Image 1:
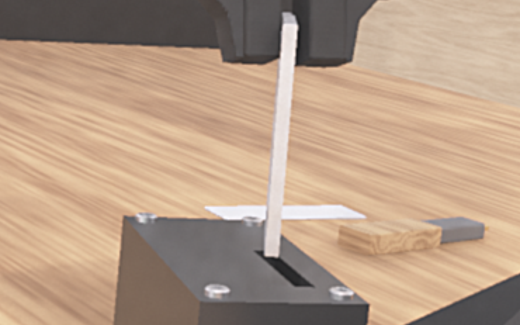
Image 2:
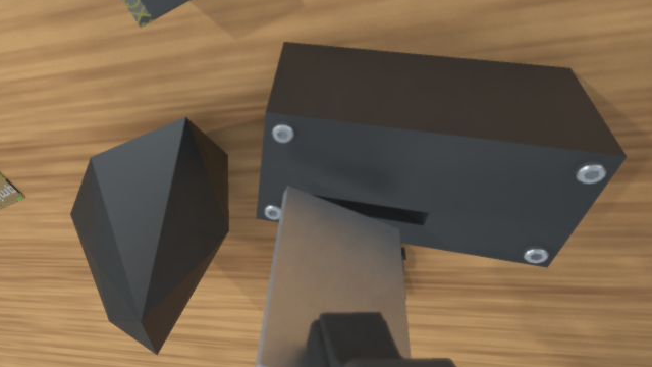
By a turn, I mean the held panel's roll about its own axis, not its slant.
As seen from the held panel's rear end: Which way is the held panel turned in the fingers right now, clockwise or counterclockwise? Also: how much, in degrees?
17° clockwise
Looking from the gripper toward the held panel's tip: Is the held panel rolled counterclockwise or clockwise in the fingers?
Clockwise
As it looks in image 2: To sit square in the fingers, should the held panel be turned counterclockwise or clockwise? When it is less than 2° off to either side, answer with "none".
Counterclockwise
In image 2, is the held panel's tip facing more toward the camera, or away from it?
Away
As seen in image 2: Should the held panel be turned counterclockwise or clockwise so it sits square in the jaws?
Counterclockwise
